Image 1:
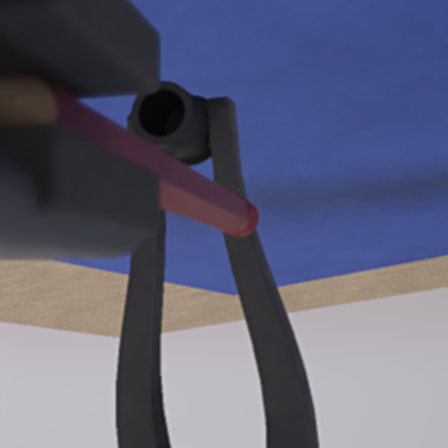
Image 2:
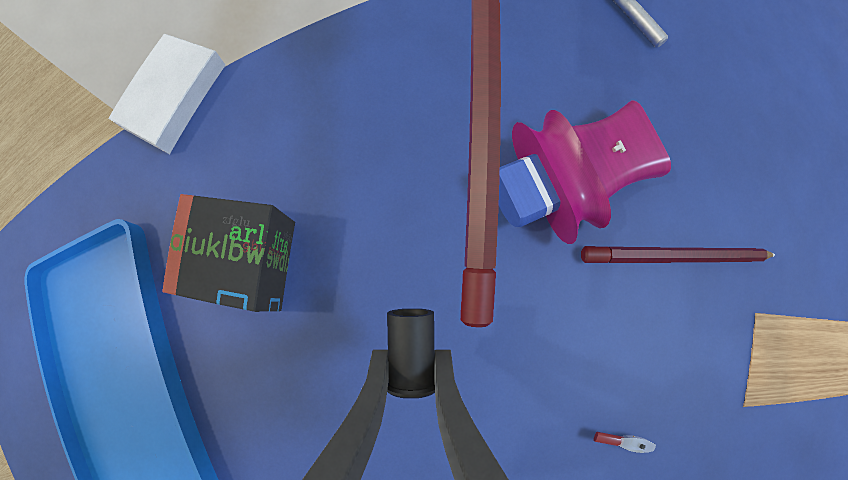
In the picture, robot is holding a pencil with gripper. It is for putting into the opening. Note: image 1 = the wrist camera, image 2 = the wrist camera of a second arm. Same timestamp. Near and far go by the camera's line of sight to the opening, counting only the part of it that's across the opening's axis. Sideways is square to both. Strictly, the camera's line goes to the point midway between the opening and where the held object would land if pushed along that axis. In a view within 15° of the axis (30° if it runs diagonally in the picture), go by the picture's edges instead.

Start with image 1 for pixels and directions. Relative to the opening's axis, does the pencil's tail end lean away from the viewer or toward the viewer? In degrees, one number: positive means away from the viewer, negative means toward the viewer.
-3
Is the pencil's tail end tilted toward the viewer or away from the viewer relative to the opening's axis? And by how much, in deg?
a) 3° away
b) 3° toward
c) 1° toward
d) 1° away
b
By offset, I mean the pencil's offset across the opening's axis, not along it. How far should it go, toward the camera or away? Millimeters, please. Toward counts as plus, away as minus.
-26.7 mm
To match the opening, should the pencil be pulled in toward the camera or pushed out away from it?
Pushed out
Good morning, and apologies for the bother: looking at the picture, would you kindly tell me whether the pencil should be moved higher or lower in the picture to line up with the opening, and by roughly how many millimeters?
Higher, by 11.2 mm
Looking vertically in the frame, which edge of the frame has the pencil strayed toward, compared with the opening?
The bottom edge
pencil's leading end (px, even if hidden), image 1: (240, 218)
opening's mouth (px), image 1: (161, 112)
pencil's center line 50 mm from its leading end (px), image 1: (192, 196)
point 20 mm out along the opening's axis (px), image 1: (132, 94)
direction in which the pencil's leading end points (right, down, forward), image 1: [0.36, 0.00, 0.93]
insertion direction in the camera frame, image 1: [0.41, 0.02, 0.91]
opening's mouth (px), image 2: (410, 312)
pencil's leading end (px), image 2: (476, 324)
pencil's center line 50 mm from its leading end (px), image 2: (485, 111)
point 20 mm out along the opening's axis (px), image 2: (409, 243)
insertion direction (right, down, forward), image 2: [0.01, 1.00, 0.00]
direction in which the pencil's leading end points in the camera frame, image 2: [-0.04, 1.00, 0.02]
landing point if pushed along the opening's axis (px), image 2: (476, 330)
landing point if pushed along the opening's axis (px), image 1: (241, 218)
